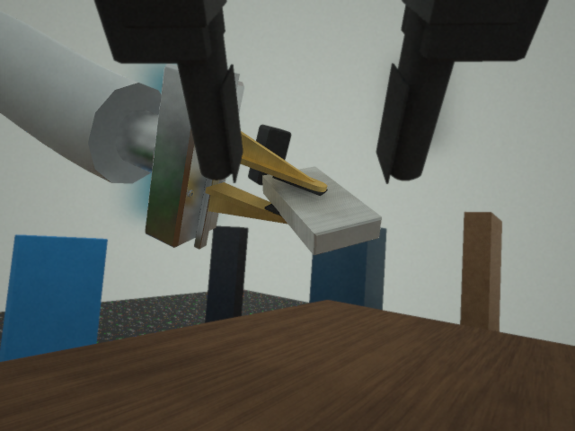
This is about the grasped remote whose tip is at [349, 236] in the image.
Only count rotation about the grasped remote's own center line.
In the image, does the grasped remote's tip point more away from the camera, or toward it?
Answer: toward
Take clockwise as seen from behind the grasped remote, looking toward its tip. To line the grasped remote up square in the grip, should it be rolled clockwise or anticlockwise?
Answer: anticlockwise
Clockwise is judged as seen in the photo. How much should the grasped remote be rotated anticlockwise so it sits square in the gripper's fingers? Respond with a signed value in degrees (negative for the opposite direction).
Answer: -17
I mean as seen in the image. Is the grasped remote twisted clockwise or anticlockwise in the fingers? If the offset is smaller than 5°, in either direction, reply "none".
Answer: anticlockwise
